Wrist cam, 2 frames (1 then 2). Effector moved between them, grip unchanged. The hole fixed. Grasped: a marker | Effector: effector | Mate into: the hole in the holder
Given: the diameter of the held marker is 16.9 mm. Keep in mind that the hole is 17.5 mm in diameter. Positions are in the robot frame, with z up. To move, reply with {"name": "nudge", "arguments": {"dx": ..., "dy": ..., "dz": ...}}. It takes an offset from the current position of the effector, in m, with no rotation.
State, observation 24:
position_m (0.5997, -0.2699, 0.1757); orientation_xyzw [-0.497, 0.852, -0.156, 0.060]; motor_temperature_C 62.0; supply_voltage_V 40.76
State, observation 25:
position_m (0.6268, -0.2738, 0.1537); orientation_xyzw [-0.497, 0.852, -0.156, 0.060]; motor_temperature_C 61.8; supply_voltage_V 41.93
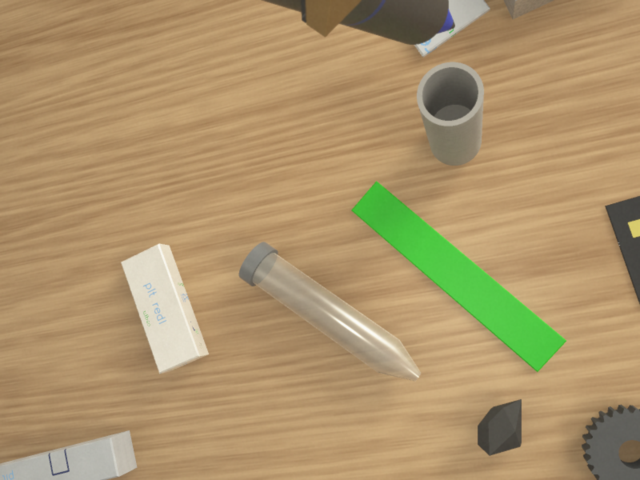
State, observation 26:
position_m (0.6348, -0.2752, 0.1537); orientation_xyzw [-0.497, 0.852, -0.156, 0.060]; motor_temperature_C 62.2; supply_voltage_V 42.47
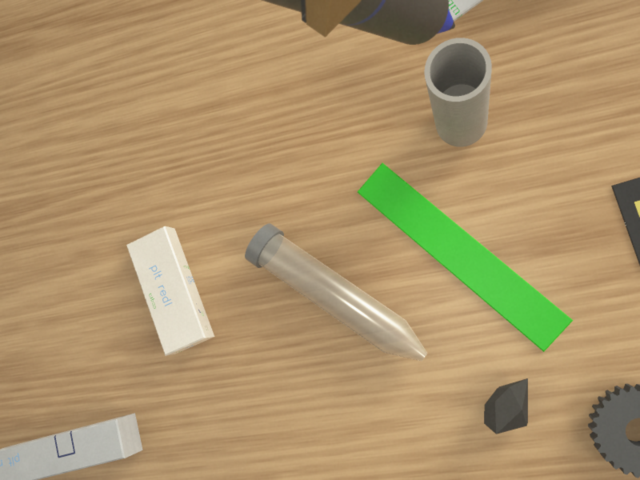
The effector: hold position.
{"name": "nudge", "arguments": {"dx": 0.0000, "dy": 0.0000, "dz": 0.0000}}
